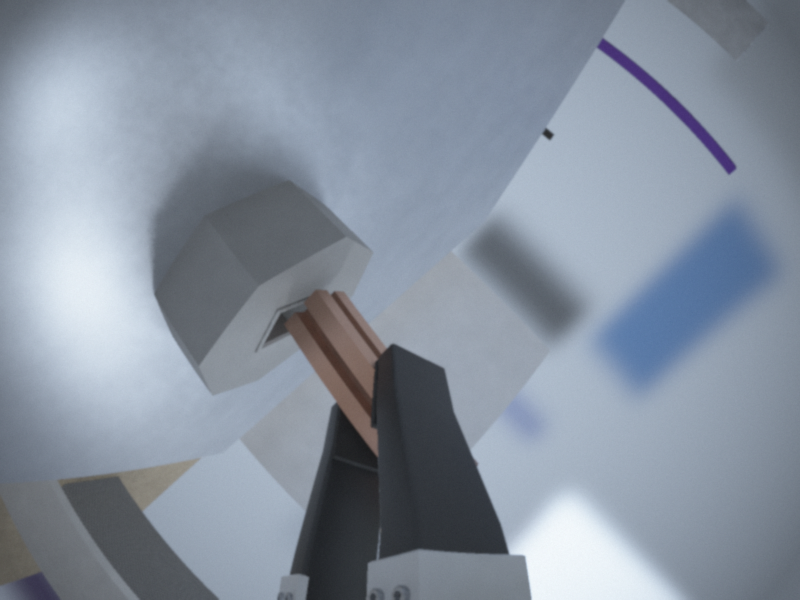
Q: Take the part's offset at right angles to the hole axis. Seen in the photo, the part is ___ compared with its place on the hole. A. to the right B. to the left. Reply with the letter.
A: A

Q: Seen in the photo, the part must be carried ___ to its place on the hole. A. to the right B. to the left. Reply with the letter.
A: B

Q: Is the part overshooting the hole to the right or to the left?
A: right

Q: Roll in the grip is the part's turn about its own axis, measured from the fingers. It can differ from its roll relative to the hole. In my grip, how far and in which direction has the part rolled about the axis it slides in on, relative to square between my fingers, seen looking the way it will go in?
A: 15° clockwise

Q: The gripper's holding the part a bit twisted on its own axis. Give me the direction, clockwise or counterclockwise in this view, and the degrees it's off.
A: Clockwise, 15°

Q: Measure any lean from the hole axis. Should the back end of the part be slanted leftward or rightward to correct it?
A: It should be slanted rightward.

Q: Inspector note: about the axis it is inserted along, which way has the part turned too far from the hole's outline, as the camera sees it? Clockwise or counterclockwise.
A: clockwise

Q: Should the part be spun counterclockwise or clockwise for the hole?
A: Counterclockwise

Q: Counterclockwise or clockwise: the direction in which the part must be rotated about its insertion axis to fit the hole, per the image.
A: counterclockwise

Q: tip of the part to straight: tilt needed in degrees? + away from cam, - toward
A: -5°

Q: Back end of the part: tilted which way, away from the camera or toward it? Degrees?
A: Toward the camera, 5°

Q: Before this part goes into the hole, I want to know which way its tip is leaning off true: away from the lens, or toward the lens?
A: Away from the lens

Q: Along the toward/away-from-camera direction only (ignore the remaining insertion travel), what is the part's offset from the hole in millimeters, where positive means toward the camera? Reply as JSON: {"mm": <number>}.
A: {"mm": 2.9}

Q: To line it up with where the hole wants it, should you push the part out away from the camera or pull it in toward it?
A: Push out
